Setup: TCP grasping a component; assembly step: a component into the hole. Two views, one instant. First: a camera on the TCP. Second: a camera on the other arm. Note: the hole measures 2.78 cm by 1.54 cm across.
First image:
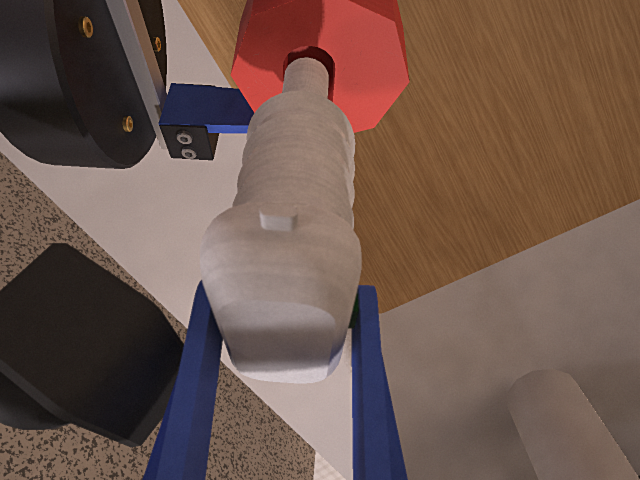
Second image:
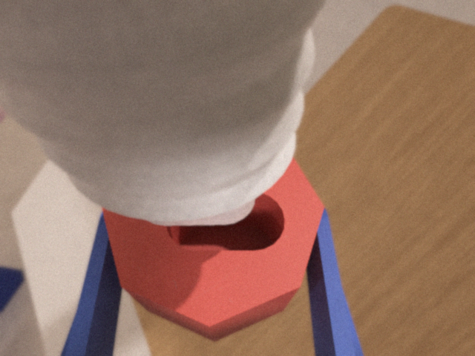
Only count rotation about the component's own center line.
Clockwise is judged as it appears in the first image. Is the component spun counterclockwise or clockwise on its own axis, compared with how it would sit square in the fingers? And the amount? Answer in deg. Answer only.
0.0°
